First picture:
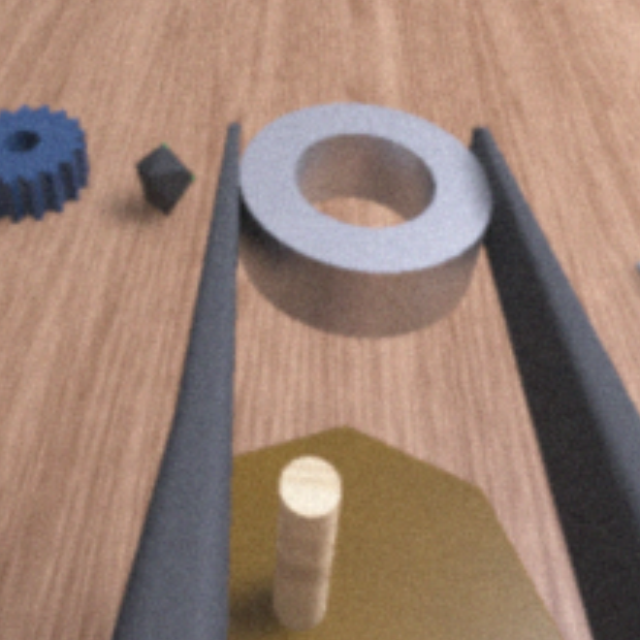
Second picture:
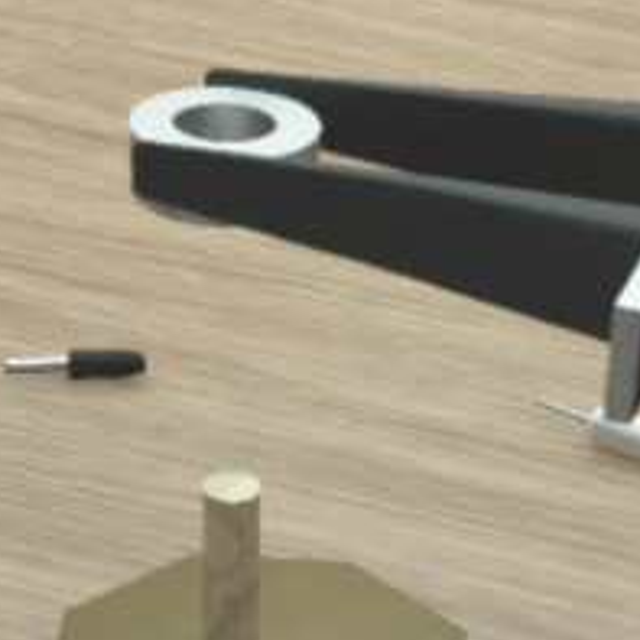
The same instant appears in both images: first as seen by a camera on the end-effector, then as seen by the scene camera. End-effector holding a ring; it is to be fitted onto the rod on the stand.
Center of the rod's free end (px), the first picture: (310, 486)
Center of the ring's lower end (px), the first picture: (354, 243)
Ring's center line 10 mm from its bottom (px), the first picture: (361, 199)
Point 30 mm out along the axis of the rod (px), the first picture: (318, 400)
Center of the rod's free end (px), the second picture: (231, 486)
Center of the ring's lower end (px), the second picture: (223, 190)
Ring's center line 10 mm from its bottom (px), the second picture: (224, 144)
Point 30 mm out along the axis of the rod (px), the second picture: (232, 365)
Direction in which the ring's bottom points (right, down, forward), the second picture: [-0.06, 0.79, 0.60]
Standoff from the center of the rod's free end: 68 mm
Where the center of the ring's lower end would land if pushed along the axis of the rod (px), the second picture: (221, 475)
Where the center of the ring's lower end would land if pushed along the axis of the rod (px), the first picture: (328, 468)
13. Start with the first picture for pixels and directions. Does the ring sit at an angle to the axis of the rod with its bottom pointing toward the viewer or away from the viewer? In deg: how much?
0°
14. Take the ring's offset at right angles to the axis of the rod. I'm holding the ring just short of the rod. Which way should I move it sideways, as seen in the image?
Left.
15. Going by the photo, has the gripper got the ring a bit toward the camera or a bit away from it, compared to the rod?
A bit away from the camera, 4 mm.
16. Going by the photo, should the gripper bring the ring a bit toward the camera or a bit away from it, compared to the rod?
A bit toward the camera, 4 mm.
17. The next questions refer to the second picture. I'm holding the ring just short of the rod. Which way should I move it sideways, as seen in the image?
Right.
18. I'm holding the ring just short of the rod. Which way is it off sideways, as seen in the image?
Left.
